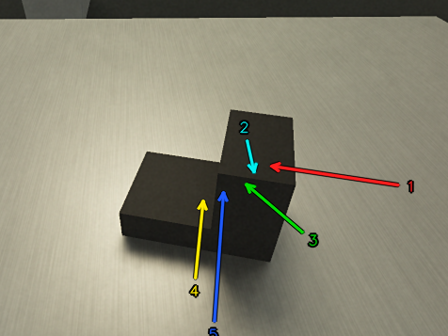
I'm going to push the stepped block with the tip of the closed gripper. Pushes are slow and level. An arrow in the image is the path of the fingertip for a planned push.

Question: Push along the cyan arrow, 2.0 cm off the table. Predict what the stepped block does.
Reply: It slides, and turns clockwise by about 25° (seen from above).
